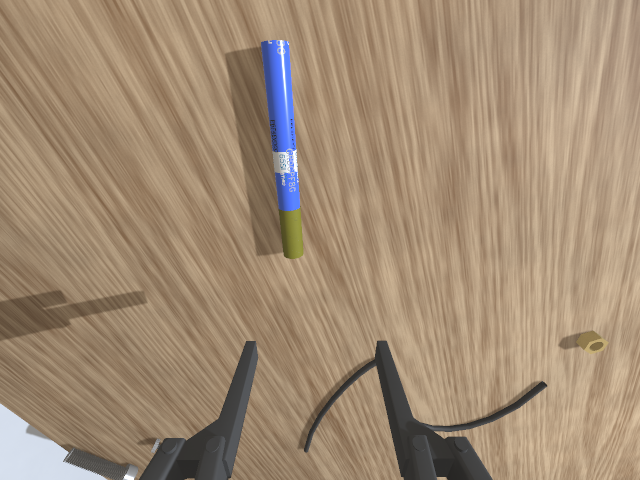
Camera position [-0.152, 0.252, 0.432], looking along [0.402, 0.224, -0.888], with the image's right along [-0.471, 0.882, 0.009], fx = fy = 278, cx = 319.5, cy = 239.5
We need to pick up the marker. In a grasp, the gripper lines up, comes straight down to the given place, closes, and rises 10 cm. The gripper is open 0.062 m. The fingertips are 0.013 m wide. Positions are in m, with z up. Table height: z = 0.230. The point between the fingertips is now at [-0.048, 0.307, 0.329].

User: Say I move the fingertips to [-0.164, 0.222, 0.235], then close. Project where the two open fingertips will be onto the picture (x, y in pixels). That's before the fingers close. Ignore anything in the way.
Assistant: [229, 48] and [334, 49]

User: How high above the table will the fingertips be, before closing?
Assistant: 0.005 m

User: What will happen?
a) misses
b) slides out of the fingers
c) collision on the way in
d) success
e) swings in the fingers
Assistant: d
